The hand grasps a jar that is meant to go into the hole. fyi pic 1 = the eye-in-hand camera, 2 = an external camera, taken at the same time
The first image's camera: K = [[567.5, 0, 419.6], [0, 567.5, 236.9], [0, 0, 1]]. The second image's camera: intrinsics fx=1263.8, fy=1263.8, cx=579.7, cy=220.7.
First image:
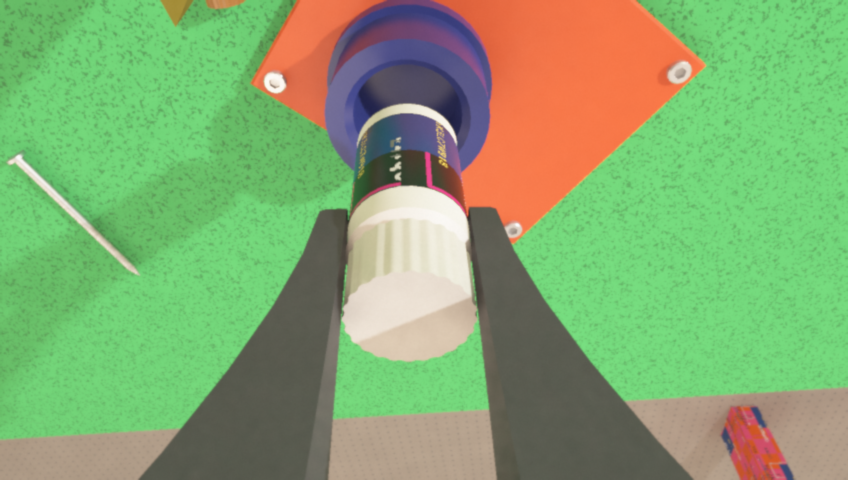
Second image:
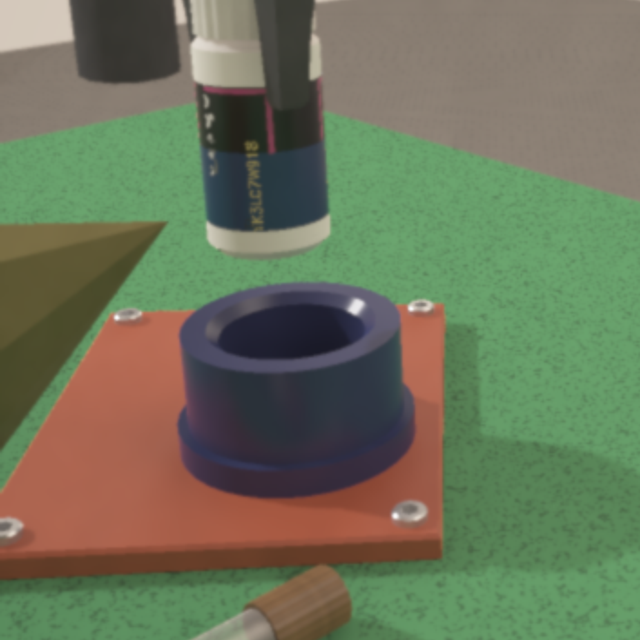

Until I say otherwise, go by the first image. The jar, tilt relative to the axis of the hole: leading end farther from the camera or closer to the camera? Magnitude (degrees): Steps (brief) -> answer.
If it were straight, the jar would be seen about 30° from end-on
It's seen about 31° from end-on
Its back end leans 31 - 30 = 1° farther from the camera, so its leading end points closer to the camera
So: closer, 1°
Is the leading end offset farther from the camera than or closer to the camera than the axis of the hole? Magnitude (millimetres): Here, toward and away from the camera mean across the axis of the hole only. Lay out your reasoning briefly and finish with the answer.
The first image: leading end at [407, 144], hole at [407, 121]
The second image: leading end at [270, 244], hole at [291, 323]
Let g be the gap along the axis, d the offset away from the first image's camera, and s the offset to the right in the first image
s ≈ 0.3 mm
In the first image it looks 5.1 mm out along the axis: 0.46 g + 0.89 d = 5.1
In the second image it looks 14.7 mm out along the axis: 0.91 g + 0.16 d + 0.37 s = 14.7
Solving: g = 16.5 mm, d = -2.8 mm
So: closer, 2.8 mm
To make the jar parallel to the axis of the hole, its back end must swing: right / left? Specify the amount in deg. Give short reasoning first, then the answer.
Leading end at [407, 144]
50 mm back along its center line: [409, 314]
If it were straight, that would be at [396, 308]
The difference has a component of 13.6 px right
At about 6.53 px/mm, that's 13.6 / 6.53 = 2.1 mm
Its back end leans asin(2.1 / 50) = 2° that way, so its leading end points left
So: left, 2°
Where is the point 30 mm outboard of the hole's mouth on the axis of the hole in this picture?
[402, 189]
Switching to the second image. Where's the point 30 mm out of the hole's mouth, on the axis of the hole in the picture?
[280, 171]
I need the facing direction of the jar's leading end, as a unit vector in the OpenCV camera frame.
[0.00, 0.95, 0.30]
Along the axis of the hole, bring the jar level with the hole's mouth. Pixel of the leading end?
[277, 326]
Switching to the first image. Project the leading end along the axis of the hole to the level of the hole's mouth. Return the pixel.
[409, 110]
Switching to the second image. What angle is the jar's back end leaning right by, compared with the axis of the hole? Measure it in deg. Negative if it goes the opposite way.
0
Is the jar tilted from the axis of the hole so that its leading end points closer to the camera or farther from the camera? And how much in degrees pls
closer, 3°
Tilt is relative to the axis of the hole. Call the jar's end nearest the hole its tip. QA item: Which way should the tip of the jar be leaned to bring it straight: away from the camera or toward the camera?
The tip should be leaned 3° away from the camera.
